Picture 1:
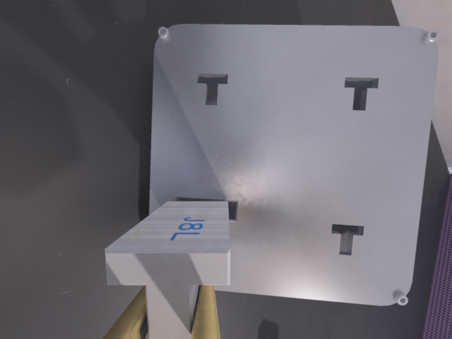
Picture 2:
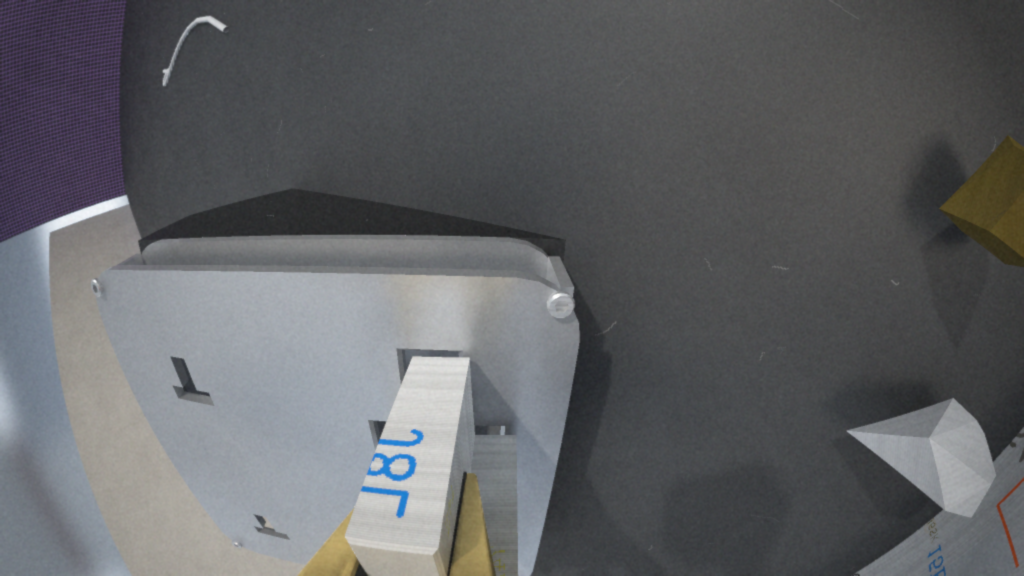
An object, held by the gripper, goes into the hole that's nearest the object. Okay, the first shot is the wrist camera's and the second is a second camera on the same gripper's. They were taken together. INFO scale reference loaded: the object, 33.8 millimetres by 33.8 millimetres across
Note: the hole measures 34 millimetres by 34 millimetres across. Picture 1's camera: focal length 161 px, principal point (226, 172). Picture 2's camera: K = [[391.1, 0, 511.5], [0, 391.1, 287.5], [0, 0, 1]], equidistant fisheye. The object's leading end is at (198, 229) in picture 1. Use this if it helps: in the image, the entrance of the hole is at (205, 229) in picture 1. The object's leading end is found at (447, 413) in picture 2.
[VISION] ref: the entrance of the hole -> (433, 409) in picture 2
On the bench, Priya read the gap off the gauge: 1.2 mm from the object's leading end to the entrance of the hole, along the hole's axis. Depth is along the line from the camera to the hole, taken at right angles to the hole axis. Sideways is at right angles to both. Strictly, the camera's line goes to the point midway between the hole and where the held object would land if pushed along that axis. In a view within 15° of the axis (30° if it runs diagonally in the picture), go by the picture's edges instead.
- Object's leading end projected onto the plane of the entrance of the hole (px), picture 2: (448, 409)
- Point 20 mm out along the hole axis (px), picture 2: (424, 471)
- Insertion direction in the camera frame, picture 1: [0.05, -0.05, 1.00]
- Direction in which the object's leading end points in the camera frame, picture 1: [0.00, -0.10, 1.00]
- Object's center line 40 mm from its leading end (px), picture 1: (177, 285)
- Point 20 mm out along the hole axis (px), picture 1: (197, 247)
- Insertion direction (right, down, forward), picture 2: [-0.05, -0.42, 0.91]
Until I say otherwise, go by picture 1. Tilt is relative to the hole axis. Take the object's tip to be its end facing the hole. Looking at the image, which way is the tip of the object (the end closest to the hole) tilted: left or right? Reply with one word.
left
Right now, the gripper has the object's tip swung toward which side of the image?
Left
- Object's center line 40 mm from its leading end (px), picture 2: (419, 555)
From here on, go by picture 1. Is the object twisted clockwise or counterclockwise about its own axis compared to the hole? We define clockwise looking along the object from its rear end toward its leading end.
Counterclockwise
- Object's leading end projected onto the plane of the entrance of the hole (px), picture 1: (198, 229)
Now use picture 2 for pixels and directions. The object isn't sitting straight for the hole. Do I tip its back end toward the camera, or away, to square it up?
Away
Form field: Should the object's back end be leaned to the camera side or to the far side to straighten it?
The back end should be leaned 2° to the far side.
